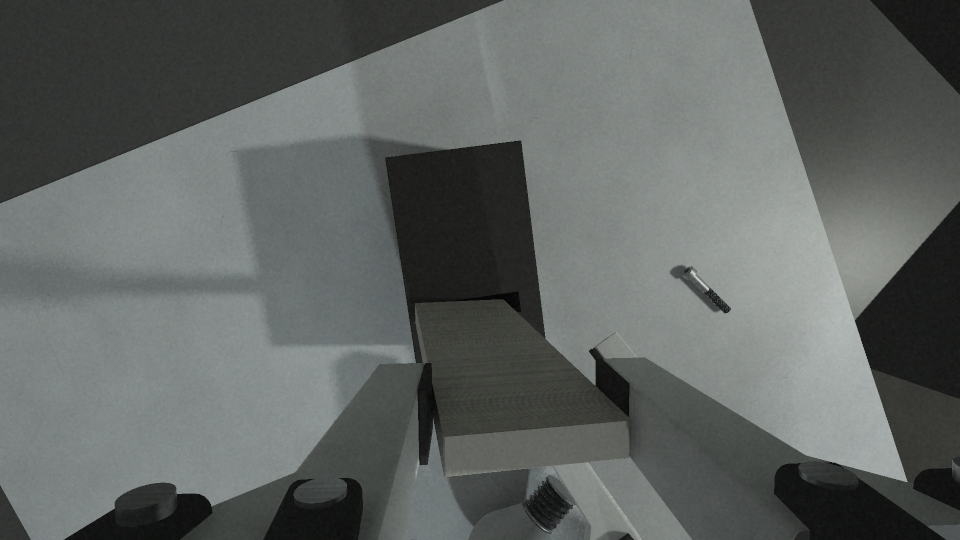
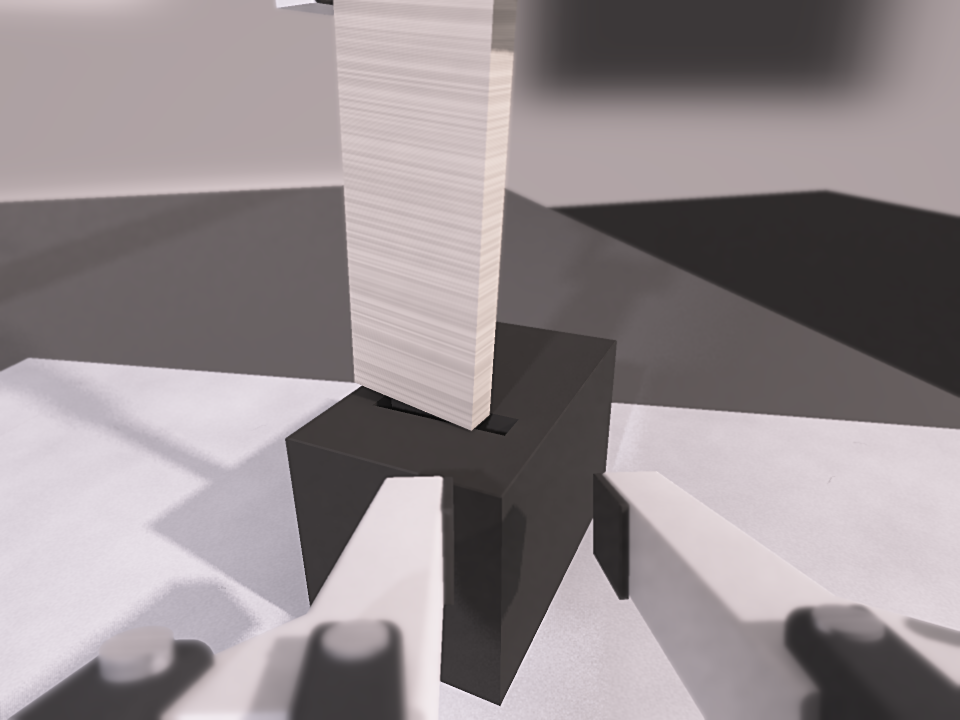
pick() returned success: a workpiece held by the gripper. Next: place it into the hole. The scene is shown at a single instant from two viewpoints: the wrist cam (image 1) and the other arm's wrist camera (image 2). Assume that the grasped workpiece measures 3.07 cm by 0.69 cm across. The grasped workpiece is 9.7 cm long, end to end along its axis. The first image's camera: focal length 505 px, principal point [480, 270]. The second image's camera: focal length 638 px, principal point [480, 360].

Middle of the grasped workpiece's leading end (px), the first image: [459, 310]
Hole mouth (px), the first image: [476, 307]
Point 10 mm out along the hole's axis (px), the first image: [478, 313]
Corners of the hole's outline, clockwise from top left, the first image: [430, 303], [518, 291], [521, 311], [433, 324]
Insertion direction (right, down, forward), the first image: [-0.07, -0.09, 0.99]
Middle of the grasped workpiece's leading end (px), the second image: [420, 398]
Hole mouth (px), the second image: [443, 412]
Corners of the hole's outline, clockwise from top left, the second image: [372, 405], [390, 391], [518, 419], [504, 435]
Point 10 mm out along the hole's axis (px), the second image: [442, 369]
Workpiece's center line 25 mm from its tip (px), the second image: [420, 291]
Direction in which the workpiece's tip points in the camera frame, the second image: [-0.05, 0.87, 0.49]
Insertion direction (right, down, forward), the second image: [0.01, 0.92, 0.40]
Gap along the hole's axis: 2 mm
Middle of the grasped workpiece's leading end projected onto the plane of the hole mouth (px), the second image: [420, 406]
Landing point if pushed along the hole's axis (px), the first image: [459, 309]
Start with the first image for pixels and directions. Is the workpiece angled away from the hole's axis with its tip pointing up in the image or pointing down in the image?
Up
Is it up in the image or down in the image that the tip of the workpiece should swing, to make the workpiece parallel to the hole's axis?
Down
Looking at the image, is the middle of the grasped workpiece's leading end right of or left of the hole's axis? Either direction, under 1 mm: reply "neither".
Left
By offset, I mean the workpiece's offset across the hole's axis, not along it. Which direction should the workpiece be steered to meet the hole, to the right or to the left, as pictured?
It should be steered to the right.
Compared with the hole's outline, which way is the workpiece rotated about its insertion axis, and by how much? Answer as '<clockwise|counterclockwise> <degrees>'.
clockwise 7
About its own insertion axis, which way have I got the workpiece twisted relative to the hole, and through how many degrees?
Clockwise, through 7 degrees.
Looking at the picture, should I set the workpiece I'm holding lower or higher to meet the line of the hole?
higher
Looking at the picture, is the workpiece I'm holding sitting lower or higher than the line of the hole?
lower
